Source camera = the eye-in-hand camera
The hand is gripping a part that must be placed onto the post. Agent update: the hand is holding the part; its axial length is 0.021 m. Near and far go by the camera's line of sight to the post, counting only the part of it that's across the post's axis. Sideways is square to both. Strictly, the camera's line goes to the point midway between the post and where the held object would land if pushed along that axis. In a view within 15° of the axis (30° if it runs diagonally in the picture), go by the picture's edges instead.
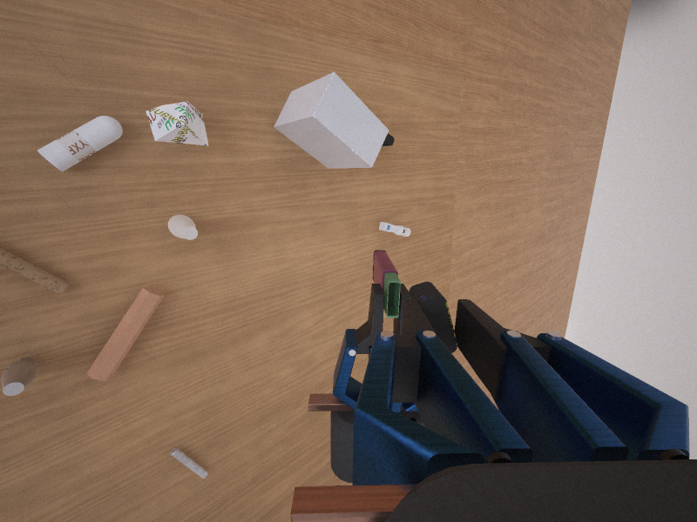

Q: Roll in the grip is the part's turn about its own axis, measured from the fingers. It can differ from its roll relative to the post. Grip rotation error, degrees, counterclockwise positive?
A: +19°
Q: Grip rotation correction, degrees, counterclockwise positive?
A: -19°
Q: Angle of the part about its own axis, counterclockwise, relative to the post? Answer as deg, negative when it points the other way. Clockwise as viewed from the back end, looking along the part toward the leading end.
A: 19
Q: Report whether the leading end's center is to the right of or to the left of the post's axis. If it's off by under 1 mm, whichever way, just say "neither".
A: Right
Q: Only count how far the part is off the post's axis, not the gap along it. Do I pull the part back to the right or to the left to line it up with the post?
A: left
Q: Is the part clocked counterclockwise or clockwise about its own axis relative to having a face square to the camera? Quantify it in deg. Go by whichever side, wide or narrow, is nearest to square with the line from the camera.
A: 16° clockwise
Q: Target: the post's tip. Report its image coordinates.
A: (393, 299)
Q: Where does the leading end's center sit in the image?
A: (426, 309)
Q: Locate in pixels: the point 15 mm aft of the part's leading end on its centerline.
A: (434, 321)
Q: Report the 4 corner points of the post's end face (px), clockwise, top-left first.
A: (388, 280), (400, 280), (398, 318), (386, 318)
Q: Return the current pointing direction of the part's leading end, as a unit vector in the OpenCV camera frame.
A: [-0.04, -0.25, 0.97]
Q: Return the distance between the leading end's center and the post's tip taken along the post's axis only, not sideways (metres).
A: 0.0247
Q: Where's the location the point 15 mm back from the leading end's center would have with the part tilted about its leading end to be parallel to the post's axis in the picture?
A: (434, 321)
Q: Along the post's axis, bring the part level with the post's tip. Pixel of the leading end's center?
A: (415, 292)
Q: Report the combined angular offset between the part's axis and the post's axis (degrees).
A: 0
